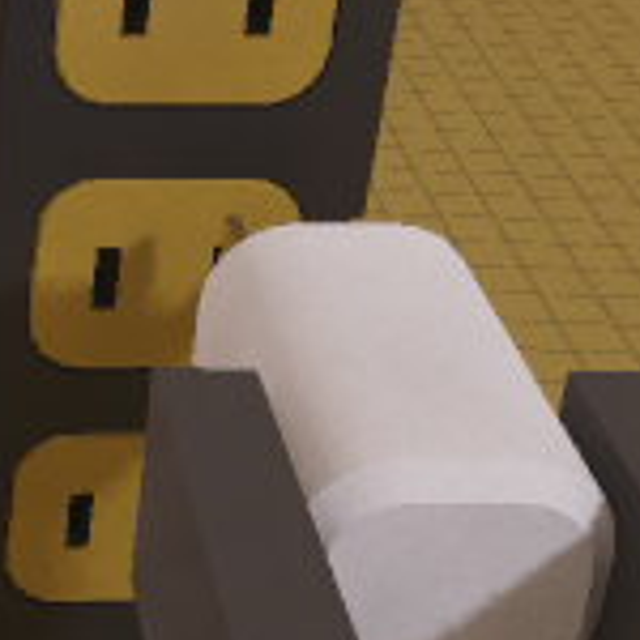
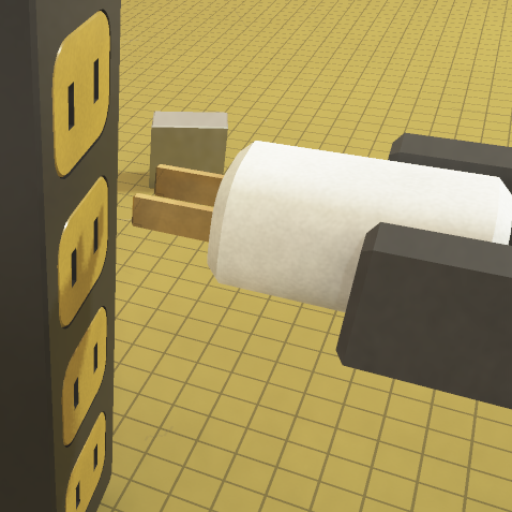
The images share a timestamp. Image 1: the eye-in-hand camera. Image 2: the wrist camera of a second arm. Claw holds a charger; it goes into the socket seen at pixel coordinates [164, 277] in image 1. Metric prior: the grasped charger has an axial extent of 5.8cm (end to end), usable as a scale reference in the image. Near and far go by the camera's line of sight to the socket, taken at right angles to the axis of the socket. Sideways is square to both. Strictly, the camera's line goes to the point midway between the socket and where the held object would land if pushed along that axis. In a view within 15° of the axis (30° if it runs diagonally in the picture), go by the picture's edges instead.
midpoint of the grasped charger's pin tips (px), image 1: (290, 242)
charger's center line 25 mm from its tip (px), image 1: (349, 371)
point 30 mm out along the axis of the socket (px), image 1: (238, 427)
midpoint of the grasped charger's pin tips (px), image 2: (144, 194)
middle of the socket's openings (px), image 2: (85, 250)
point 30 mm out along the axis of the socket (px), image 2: (245, 278)
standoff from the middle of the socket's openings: 8.6 mm
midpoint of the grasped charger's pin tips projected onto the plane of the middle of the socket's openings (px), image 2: (102, 188)
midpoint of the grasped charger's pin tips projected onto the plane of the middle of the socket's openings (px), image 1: (267, 205)

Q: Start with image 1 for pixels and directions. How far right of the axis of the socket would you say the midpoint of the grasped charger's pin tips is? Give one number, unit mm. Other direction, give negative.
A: 13.1

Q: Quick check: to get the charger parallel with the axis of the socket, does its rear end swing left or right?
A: right

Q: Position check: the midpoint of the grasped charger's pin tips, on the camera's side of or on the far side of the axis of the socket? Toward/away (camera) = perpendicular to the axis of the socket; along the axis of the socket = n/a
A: camera's side

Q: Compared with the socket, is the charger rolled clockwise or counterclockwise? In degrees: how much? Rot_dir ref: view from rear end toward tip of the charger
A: 1 degree counterclockwise
